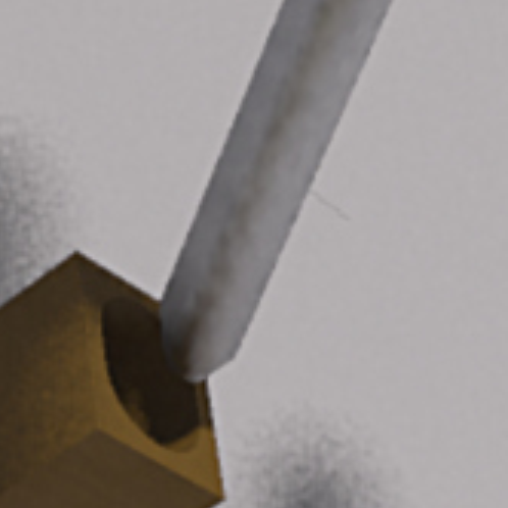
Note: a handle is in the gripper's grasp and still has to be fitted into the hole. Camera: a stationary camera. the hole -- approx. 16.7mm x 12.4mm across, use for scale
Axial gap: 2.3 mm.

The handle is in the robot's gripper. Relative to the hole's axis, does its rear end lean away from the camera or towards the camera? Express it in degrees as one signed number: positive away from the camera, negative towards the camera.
-13

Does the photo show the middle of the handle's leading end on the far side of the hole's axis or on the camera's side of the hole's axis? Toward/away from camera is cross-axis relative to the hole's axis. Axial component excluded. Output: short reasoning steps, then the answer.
Leading end at [185, 357], hole at [150, 374]
Gap along the axis ≈ 2.3 mm
Pushed straight in, it lands at [166, 370]
Its miss has a component of 14.8 px away from the camera
Scale that way ≈ 5.33 px/mm
Offset = 14.8 / 5.33 = 2.8 mm
Answer: Far side

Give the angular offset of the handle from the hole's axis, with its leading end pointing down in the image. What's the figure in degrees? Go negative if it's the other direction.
26

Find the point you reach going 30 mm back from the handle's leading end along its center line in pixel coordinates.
[297, 92]

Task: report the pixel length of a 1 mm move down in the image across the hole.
11.1

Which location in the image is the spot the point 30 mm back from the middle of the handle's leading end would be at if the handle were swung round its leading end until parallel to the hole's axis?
[442, 181]
